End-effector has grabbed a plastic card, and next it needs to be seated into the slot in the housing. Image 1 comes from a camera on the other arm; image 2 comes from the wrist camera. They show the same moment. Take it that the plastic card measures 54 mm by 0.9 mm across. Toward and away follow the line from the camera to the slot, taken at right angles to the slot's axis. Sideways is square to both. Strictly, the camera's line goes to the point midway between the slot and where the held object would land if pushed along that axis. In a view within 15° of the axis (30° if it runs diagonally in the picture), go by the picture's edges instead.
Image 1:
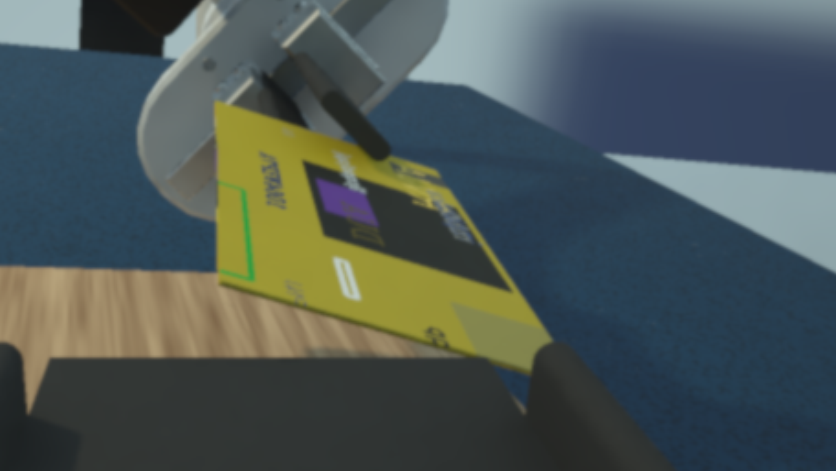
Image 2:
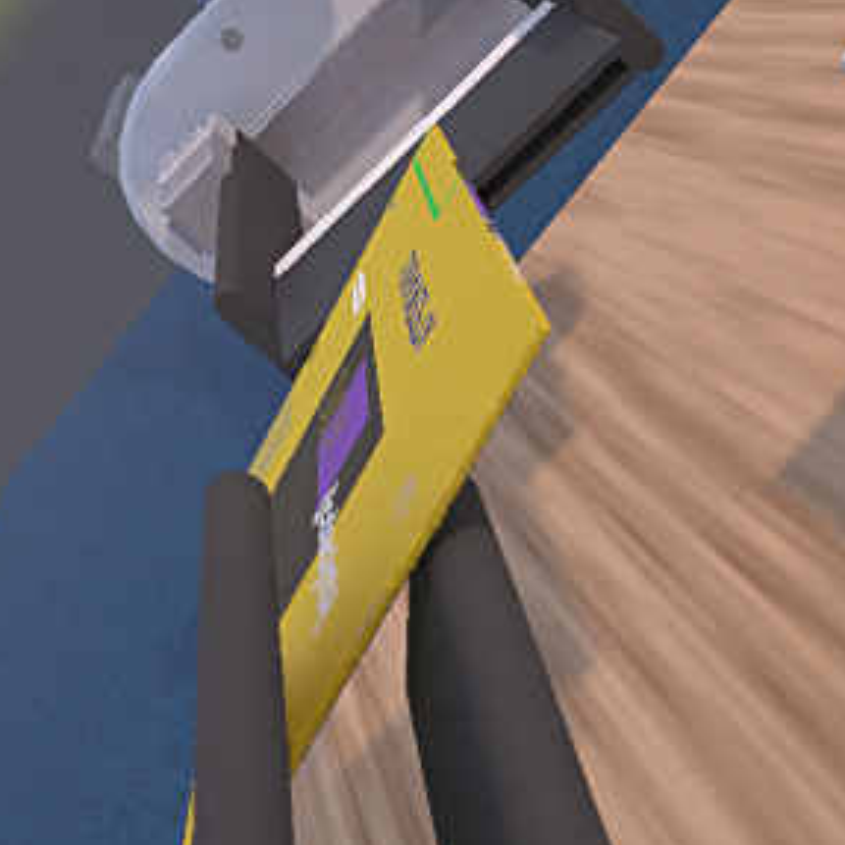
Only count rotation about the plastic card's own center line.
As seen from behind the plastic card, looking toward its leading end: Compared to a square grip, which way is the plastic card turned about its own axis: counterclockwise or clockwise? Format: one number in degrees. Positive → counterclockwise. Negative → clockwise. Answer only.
-26
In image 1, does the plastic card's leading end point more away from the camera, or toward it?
toward
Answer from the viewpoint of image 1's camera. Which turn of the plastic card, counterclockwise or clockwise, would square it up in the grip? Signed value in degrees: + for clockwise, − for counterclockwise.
26
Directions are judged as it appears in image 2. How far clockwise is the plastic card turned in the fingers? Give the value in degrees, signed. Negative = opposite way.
26
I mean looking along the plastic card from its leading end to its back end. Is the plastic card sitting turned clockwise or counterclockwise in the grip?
counterclockwise
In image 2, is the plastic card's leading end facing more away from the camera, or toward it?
away
